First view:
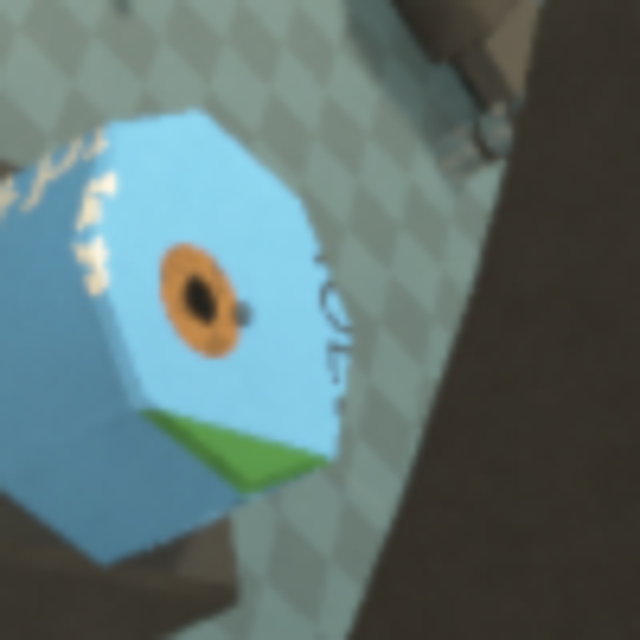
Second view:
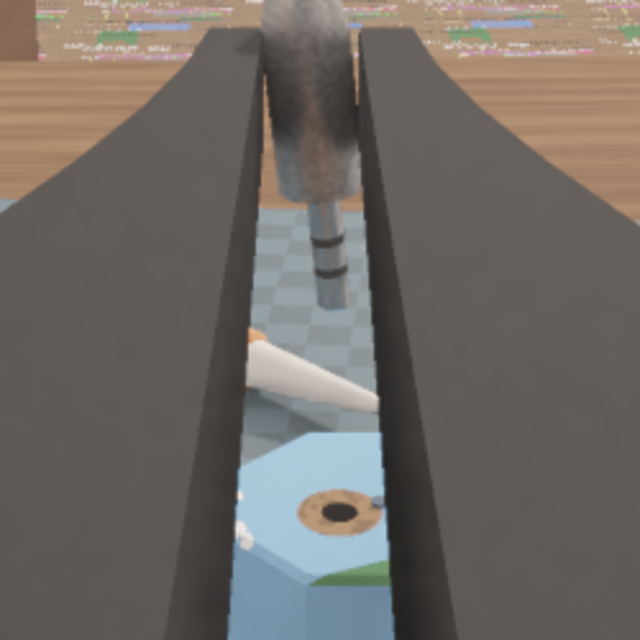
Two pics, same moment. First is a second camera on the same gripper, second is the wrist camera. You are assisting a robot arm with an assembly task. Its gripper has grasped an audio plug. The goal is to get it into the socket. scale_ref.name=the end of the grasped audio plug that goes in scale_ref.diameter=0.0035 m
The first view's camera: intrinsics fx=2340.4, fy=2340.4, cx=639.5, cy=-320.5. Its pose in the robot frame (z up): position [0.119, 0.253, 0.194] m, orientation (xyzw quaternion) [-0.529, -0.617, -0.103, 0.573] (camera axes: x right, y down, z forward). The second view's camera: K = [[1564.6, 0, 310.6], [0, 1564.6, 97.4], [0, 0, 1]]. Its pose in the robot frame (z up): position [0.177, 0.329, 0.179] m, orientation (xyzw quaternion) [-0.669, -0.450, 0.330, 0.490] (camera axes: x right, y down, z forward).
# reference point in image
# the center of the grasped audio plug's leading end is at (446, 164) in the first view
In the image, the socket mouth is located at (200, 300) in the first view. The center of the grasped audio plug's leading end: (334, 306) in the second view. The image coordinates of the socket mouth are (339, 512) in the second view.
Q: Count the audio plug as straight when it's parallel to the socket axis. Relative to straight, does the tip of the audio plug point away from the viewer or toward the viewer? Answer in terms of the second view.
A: away

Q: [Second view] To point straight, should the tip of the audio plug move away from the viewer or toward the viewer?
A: toward

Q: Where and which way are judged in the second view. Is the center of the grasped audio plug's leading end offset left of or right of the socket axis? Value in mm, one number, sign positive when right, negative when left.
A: -0.6

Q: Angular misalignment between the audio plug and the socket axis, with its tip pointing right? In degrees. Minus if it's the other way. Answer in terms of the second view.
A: 6

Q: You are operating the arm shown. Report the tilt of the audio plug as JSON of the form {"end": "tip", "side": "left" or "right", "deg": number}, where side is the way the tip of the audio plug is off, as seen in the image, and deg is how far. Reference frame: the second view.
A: {"end": "tip", "side": "right", "deg": 6}
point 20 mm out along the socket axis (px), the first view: (401, 195)
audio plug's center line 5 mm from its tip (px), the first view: (495, 136)
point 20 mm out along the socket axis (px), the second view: (340, 347)
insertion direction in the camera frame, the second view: [0.00, 0.95, 0.30]
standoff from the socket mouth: 24.7 mm
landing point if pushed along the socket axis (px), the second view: (333, 512)
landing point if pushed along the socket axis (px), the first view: (194, 296)
